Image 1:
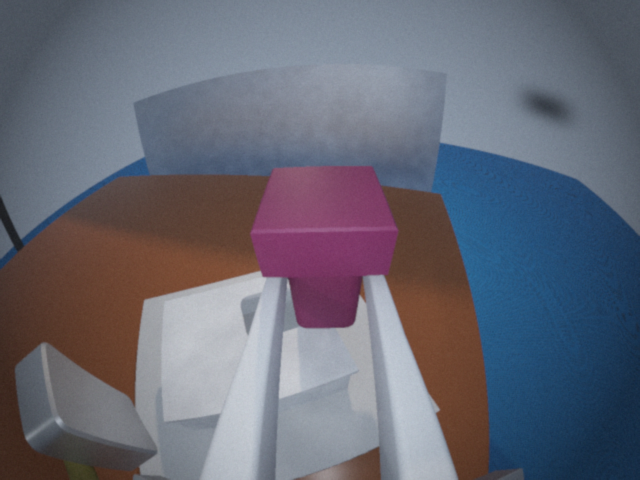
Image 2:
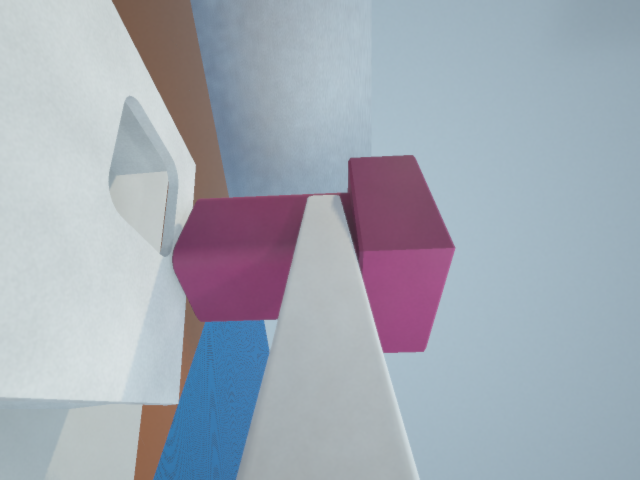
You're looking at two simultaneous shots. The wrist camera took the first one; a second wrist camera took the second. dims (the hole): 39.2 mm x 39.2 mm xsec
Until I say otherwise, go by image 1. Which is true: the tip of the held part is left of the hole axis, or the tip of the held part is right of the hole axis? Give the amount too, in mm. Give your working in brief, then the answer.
Tip at [325, 304], hole at [270, 311]
Gap along the axis ≈ 4.0 mm
Pushed straight in, it lands at [325, 307]
Its miss has a component of 55.5 px right
Scale that way ≈ 1.48 px/mm
Offset = 55.5 / 1.48 = 37.5 mm
So: Right, 37.5 mm
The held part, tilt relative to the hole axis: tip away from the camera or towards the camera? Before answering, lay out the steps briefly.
If it were straight, the held part would be seen about 39° from end-on
It's seen about 34° from end-on
Its back end leans 39 - 34 = 5° towards the camera, so its tip points away from the camera
So: Away
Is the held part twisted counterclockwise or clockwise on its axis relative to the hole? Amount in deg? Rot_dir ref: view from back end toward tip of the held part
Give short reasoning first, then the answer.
Across its tip, its midline runs from [298, 304] to [352, 303]
Matched to the hole, that would run from [300, 312] to [350, 295]
So it's rolled about 22° clockwise
So: Clockwise, 22°
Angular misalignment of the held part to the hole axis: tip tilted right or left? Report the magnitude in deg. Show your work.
Tip at [325, 304]
50 mm back along its center line: [324, 250]
If it were straight, that would be at [325, 244]
The difference has a component of 2.3 px left
At about 1.88 px/mm, that's 2.3 / 1.88 = 1.2 mm
Its back end leans asin(1.2 / 50) = 1° that way, so its tip points right
So: Right, 1°
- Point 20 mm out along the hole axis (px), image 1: [265, 291]
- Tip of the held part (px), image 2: [200, 259]
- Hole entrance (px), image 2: [151, 181]
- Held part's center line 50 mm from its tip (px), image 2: [328, 254]
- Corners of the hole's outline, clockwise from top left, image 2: [128, 83], [180, 171], [170, 264], [103, 199]
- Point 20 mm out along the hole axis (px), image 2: [216, 175]
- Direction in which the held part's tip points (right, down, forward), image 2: [-1.00, 0.04, 0.03]
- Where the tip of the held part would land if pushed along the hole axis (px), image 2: [189, 260]
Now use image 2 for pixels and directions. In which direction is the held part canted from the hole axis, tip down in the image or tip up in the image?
Up
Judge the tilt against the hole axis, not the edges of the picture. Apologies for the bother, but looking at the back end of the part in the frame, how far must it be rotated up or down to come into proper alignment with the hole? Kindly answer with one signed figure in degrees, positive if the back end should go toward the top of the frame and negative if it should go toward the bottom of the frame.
+3°
